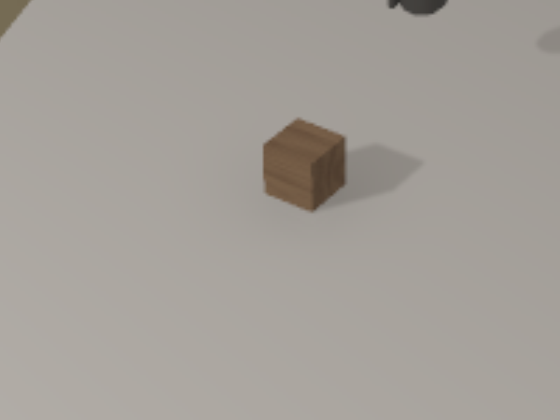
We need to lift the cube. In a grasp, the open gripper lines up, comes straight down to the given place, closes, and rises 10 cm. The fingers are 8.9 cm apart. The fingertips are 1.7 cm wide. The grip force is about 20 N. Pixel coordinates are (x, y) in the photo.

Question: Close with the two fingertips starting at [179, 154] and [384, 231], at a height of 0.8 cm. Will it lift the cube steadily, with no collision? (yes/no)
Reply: yes
